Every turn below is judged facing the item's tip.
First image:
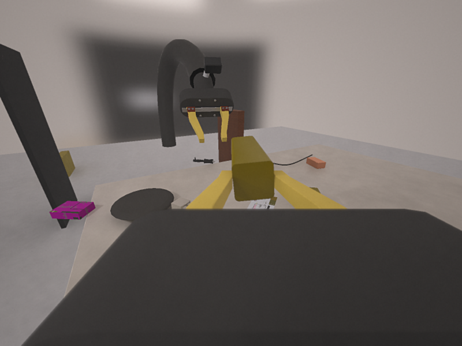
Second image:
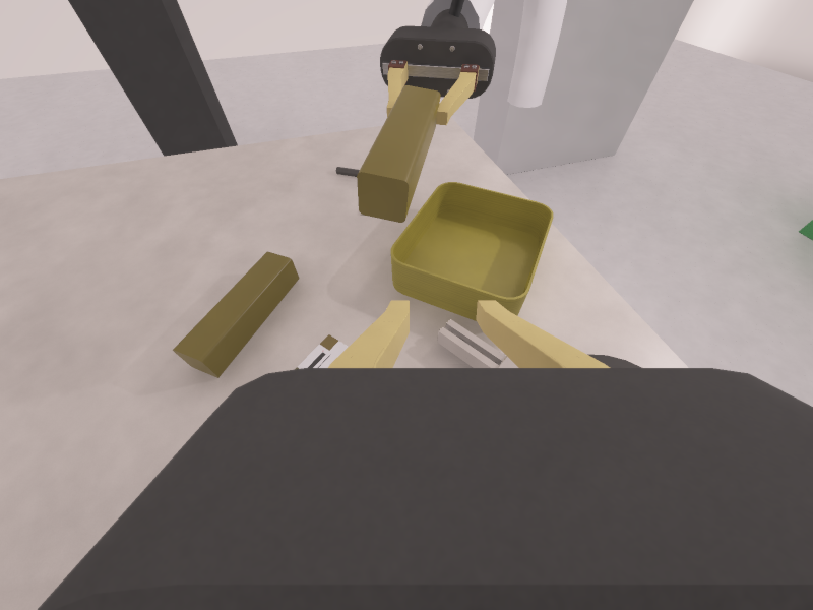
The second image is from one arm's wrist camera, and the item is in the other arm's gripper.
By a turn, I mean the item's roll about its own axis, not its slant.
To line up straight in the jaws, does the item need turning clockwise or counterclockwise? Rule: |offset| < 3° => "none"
Counterclockwise
